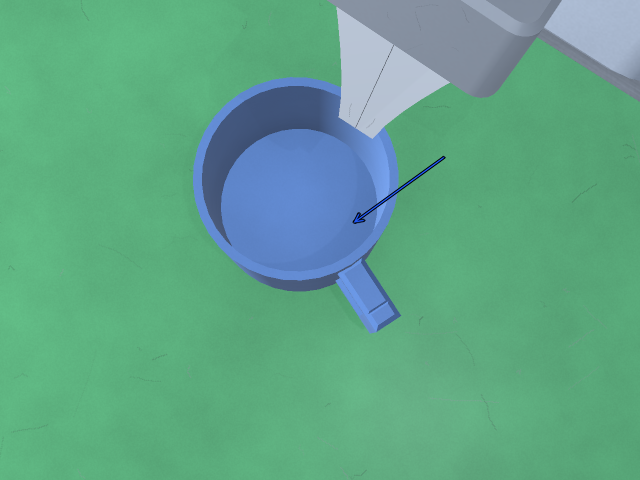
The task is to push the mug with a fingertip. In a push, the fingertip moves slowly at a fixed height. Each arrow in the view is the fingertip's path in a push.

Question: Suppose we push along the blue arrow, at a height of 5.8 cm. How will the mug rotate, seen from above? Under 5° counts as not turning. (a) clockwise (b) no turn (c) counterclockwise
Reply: a
